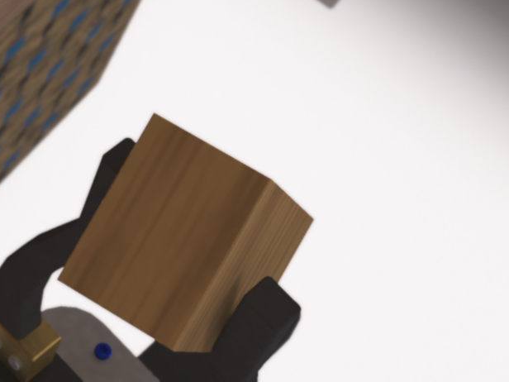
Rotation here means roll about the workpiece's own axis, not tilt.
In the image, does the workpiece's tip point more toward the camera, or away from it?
toward

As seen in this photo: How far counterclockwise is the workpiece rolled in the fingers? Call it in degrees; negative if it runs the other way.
14
